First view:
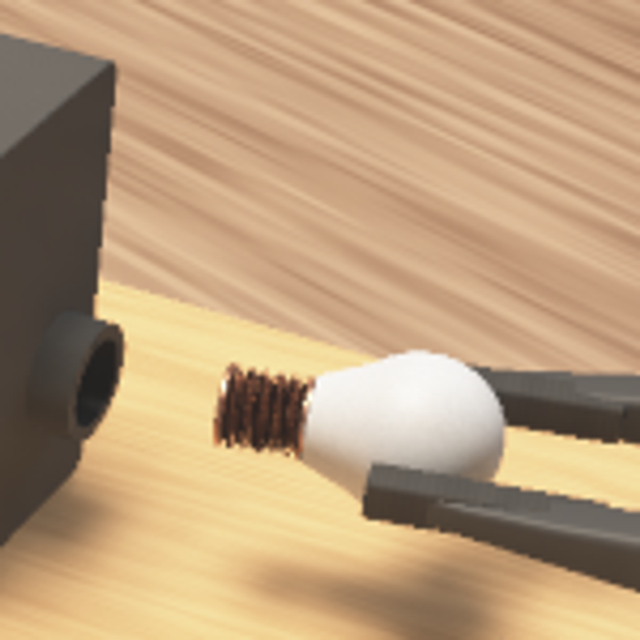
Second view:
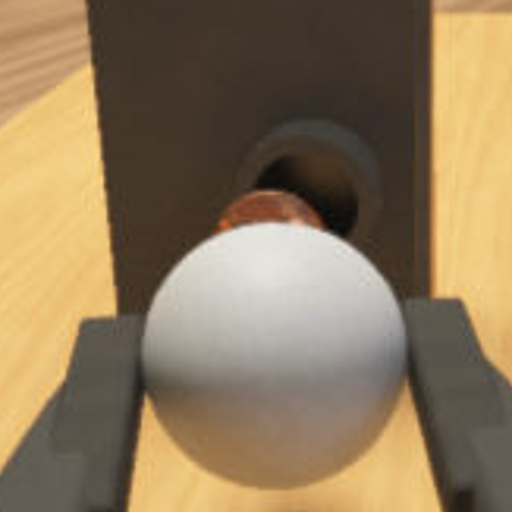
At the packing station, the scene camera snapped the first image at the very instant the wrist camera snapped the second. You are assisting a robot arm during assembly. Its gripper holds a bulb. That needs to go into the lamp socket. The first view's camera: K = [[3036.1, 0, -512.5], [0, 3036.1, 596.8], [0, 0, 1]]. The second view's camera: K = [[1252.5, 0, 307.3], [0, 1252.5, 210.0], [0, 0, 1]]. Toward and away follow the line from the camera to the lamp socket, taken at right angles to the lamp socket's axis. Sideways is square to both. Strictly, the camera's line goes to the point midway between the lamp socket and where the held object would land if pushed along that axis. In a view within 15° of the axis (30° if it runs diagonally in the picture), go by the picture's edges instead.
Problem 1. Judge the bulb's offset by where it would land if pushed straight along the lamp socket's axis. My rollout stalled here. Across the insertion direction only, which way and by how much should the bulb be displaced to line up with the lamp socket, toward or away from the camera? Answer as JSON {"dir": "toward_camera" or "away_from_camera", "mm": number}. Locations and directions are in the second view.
{"dir": "away_from_camera", "mm": 3}
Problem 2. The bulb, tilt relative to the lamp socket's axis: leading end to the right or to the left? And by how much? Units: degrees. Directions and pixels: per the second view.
12° left
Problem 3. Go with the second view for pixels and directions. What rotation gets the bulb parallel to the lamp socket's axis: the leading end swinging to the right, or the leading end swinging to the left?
right
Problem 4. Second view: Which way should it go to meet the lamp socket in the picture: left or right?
Right
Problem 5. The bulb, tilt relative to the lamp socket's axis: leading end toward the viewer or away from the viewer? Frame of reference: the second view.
away
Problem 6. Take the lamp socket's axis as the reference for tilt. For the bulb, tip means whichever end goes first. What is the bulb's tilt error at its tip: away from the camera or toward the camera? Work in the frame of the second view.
The tip is off by 7° away from the camera.
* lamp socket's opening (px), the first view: [96, 383]
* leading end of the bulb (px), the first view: [221, 404]
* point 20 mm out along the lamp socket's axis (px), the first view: [190, 412]
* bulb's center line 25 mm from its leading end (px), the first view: [353, 427]
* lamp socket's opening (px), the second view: [304, 204]
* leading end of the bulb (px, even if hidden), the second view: [268, 241]
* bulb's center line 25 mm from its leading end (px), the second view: [272, 313]
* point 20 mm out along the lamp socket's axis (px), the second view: [279, 249]
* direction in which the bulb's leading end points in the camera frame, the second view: [-0.05, -0.35, 0.93]
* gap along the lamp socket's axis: 26 mm
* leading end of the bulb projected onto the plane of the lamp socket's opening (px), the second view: [303, 183]
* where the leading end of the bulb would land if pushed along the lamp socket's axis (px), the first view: [98, 366]
